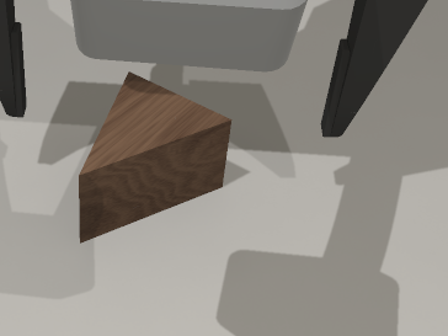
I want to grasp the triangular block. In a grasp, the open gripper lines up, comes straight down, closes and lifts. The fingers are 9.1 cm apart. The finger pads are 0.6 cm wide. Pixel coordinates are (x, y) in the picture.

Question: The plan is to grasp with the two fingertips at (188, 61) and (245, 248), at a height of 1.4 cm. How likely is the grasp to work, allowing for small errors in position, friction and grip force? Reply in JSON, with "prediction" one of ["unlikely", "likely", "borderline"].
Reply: {"prediction": "borderline"}
